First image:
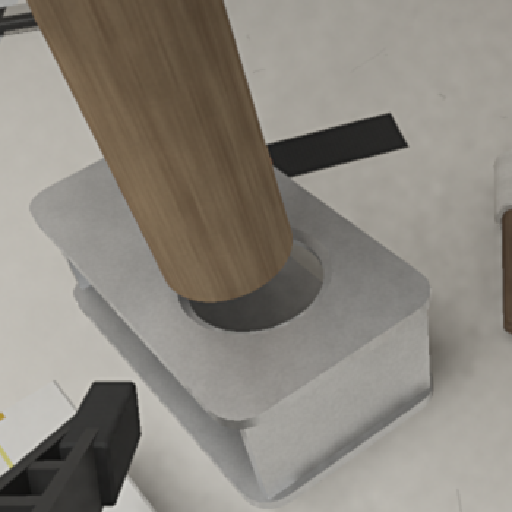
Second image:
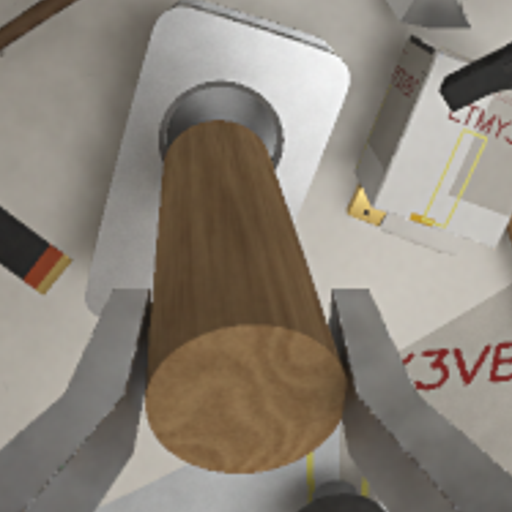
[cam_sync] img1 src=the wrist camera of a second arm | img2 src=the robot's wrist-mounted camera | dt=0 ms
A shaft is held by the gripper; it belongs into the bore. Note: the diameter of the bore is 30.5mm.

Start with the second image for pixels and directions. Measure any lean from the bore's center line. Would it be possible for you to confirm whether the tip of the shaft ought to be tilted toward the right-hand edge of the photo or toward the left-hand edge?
It ought to be tilted toward the right-hand edge.

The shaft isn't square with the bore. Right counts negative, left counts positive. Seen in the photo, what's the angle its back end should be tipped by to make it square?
4.6°

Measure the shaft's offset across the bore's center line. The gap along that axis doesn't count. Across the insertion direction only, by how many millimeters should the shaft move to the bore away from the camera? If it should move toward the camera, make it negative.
-7.6 mm

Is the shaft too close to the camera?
No.

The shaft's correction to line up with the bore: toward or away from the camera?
Toward
